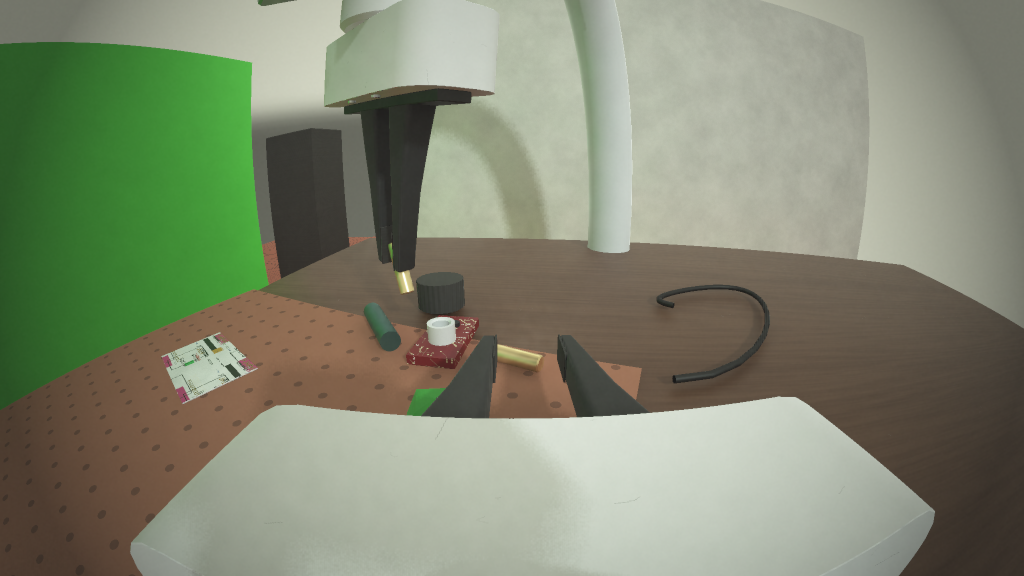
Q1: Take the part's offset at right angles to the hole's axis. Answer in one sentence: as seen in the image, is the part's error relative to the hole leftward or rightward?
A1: Its error is leftward.
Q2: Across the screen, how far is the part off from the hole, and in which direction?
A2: 18 mm to the left
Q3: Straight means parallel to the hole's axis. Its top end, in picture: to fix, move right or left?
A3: right
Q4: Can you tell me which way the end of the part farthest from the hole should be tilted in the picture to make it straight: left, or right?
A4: Right
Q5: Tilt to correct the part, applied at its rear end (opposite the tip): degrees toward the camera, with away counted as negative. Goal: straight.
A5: 20°
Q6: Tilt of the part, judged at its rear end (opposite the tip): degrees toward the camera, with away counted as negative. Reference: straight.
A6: -20°
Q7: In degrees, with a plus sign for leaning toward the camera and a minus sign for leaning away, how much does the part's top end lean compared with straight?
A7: -20°
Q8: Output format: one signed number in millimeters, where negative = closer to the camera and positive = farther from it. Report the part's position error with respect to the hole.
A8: 30
